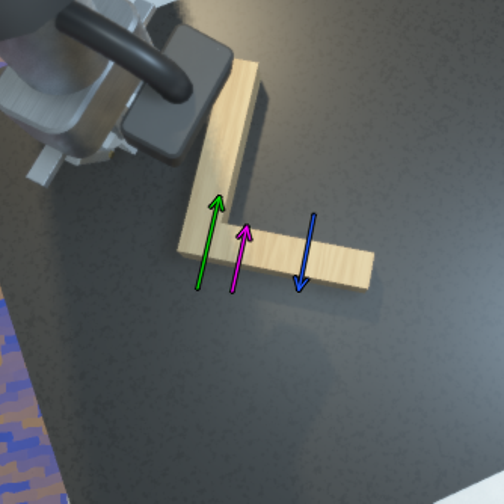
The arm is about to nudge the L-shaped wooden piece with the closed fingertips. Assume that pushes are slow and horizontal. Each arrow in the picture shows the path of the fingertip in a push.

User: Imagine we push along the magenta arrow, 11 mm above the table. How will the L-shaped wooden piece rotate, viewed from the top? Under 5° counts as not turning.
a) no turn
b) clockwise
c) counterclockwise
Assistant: a
